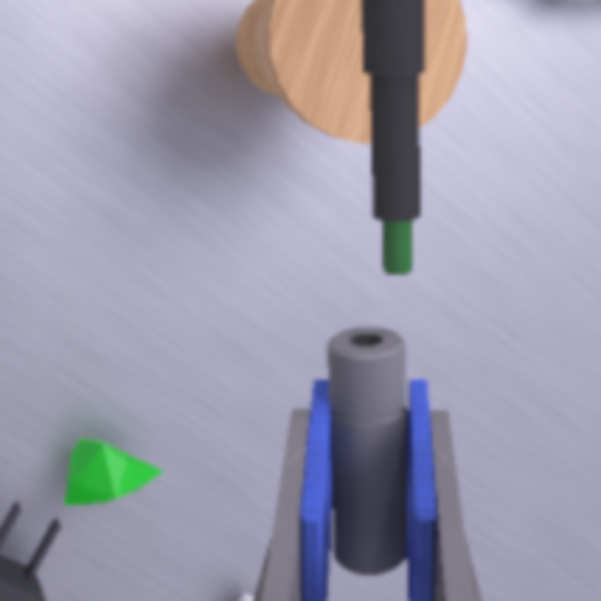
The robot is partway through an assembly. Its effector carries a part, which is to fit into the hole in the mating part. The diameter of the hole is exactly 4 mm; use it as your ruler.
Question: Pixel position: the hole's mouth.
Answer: [366, 340]

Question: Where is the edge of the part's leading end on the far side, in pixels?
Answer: [397, 265]

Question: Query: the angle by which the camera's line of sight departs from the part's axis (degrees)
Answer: 71

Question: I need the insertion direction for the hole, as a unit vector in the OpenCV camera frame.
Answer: [0.01, 0.98, 0.18]

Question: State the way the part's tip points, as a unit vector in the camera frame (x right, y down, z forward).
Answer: [0.01, 0.98, 0.18]

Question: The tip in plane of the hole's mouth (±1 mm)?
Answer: No

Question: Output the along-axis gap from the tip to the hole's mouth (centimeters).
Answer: 0.82

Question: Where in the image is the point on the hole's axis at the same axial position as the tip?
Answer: [364, 272]

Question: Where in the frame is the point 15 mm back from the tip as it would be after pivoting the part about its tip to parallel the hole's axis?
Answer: [395, 144]

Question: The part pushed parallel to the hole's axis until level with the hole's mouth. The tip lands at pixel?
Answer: [399, 337]

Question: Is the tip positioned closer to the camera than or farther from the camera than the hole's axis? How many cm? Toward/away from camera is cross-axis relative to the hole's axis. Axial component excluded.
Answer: 0.04 cm farther

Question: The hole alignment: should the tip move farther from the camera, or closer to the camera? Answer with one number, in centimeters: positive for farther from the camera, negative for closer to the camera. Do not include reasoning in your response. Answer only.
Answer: -0.04
